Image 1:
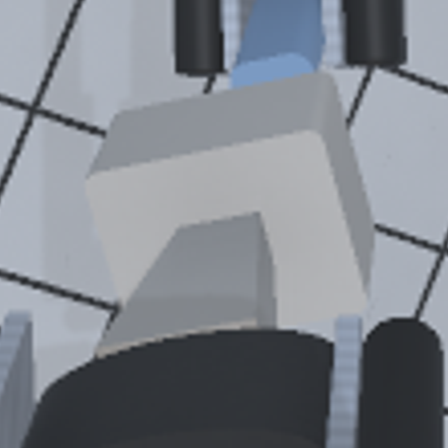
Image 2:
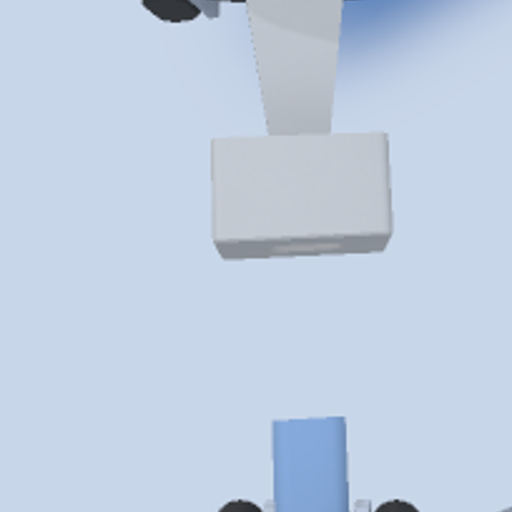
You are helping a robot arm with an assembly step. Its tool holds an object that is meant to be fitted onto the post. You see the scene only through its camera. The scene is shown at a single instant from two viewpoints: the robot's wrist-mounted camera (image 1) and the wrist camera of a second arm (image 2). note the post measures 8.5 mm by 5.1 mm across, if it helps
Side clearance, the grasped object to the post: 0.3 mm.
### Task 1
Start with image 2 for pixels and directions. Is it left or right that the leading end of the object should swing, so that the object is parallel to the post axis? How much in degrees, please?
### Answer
0°

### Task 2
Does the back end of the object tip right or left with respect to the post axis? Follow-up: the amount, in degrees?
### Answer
0°

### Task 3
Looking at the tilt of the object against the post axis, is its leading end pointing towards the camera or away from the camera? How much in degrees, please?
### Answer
0°

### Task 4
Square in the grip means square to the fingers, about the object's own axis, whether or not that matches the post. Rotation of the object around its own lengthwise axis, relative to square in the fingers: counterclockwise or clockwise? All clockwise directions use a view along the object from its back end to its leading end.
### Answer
counterclockwise
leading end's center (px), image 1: (244, 176)
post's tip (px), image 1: (272, 81)
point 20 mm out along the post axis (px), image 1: (247, 176)
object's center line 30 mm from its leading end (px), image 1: (193, 365)
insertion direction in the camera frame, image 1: [0.06, -0.26, 0.96]
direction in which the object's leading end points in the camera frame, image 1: [0.06, -0.26, 0.96]
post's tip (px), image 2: (308, 418)
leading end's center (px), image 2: (304, 247)
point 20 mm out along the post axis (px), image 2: (302, 248)
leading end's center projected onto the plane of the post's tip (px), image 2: (310, 418)
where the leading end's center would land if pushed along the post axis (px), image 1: (270, 80)

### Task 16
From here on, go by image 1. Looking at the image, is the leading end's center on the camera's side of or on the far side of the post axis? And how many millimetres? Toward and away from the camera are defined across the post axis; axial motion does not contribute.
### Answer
0.0 mm
